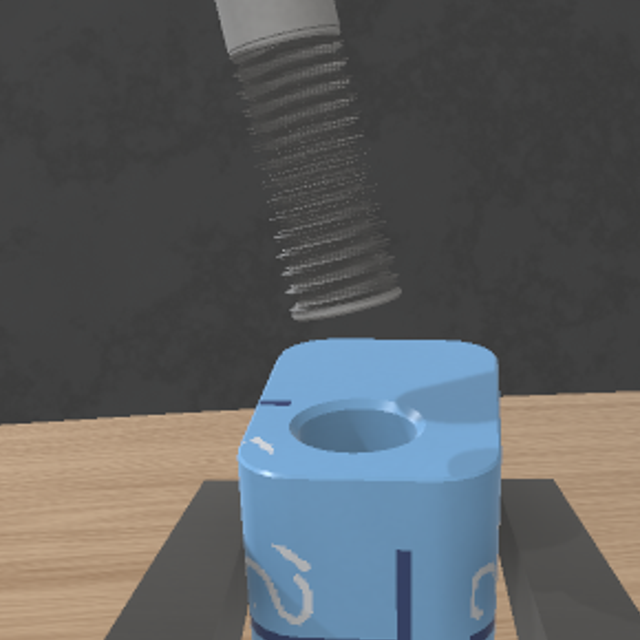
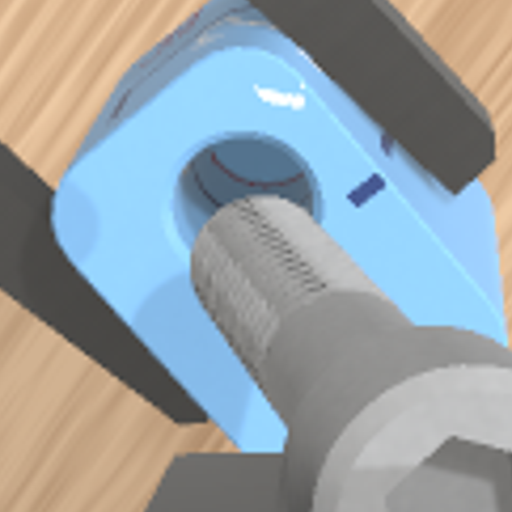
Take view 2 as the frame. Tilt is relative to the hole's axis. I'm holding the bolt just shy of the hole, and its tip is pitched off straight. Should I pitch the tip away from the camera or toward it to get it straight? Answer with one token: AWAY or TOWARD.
TOWARD

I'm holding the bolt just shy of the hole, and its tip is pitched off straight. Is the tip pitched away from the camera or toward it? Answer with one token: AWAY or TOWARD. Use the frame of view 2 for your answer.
AWAY

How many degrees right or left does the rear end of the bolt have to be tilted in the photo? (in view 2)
16° left.

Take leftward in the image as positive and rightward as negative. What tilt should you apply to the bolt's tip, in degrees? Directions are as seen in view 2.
-16°

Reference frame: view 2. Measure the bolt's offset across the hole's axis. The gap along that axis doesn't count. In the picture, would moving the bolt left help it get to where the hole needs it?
Yes

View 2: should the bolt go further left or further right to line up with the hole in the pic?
further left

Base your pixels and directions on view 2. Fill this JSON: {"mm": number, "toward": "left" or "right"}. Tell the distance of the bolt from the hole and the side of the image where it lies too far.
{"mm": 2.0, "toward": "right"}
